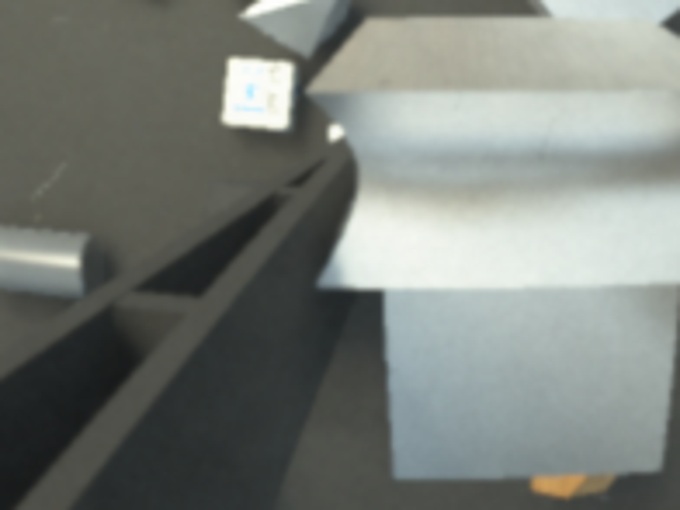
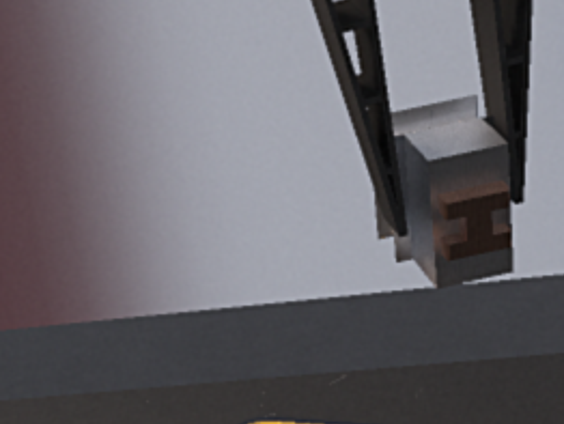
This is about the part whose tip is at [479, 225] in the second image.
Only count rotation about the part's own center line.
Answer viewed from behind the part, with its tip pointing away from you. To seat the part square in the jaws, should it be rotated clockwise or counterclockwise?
clockwise

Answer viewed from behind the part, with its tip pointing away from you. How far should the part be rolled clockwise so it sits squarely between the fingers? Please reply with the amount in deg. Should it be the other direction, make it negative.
4
